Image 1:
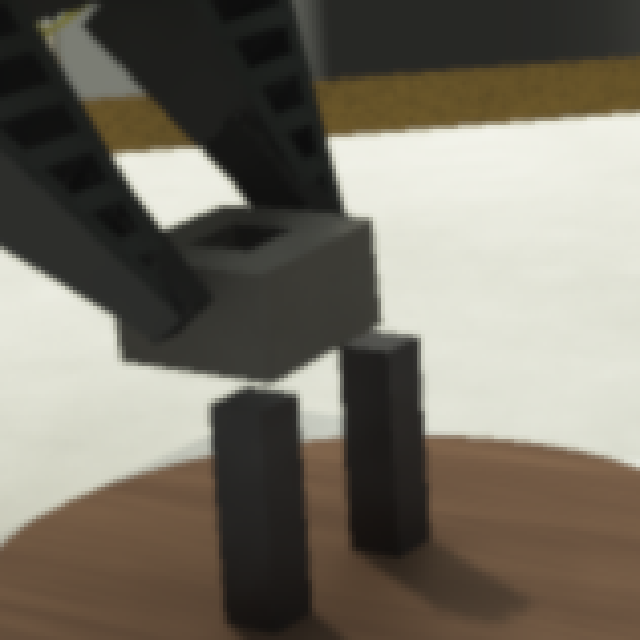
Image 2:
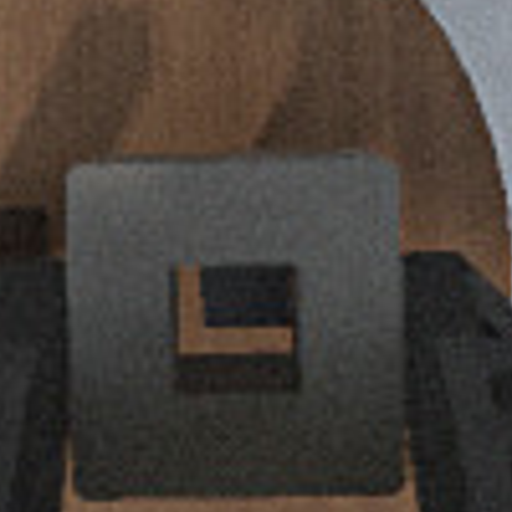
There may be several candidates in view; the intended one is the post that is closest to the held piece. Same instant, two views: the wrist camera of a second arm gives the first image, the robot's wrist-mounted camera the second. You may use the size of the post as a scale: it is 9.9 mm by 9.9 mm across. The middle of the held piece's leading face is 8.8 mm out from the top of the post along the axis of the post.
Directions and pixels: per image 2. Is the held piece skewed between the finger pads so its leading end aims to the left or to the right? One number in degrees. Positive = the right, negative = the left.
0.0
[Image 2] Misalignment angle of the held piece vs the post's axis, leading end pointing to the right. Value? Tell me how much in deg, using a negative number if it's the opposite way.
-3.4
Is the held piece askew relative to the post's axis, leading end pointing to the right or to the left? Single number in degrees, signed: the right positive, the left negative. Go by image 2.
-3.4
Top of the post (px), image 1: [253, 398]
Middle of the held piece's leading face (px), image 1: [252, 342]
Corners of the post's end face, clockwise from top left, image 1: [207, 403], [247, 386], [298, 393], [259, 411]
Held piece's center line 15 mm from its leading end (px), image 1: [242, 249]
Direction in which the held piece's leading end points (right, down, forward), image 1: [0.09, 0.96, 0.26]
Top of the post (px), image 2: [245, 282]
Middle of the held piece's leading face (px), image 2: [234, 296]
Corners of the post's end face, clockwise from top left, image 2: [199, 237], [289, 236], [291, 327], [201, 328]
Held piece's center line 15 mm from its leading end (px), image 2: [234, 325]
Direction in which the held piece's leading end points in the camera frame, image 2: [0.02, 0.03, 1.00]
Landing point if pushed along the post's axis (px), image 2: [238, 282]
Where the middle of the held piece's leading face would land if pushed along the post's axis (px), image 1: [256, 397]
